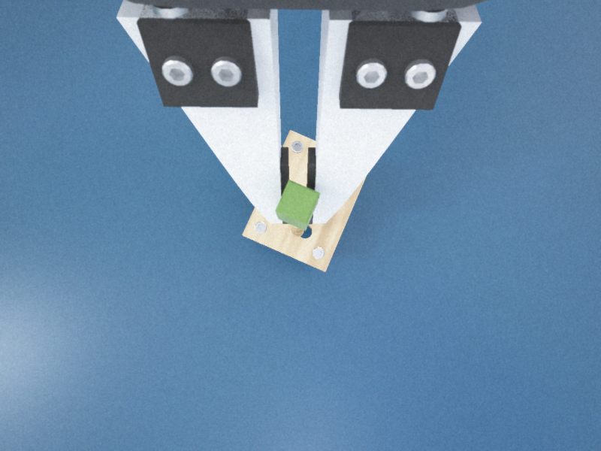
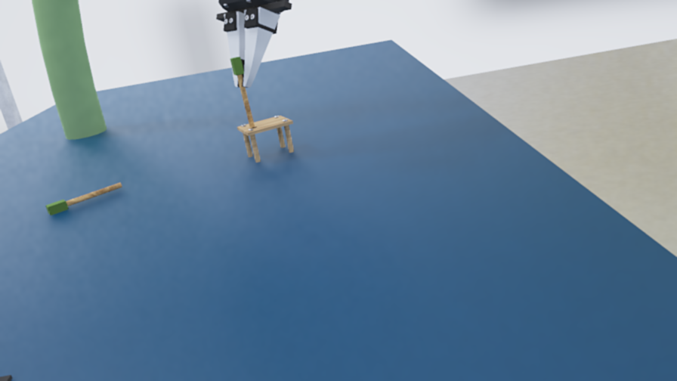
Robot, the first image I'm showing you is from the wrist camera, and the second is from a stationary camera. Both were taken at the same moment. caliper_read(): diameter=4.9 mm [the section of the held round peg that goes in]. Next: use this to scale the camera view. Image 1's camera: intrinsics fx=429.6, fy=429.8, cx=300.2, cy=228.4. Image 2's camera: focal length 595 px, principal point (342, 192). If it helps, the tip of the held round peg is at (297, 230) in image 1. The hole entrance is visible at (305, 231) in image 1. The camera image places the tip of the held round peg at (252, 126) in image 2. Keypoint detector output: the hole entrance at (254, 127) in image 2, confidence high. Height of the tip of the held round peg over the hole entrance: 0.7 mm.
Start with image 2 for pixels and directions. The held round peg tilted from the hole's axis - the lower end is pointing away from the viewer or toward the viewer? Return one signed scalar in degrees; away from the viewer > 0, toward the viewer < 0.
-2
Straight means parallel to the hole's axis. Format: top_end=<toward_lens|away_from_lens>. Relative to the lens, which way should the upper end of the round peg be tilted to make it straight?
top_end=toward_lens
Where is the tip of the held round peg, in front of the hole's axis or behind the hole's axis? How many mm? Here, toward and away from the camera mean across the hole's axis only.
behind, 3 mm
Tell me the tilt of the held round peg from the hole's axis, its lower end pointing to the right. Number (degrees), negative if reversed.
1
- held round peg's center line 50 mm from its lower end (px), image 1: (297, 212)
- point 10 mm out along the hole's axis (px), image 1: (306, 228)
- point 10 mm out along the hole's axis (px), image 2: (252, 117)
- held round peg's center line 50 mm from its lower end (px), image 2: (239, 75)
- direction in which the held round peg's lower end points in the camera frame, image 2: [0.19, 0.93, 0.33]
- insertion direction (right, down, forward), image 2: [0.16, 0.92, 0.35]
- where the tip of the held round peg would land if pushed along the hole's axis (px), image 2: (252, 127)
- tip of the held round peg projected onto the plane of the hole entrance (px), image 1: (297, 230)
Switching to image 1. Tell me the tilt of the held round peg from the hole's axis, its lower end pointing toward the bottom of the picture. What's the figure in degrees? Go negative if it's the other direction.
0
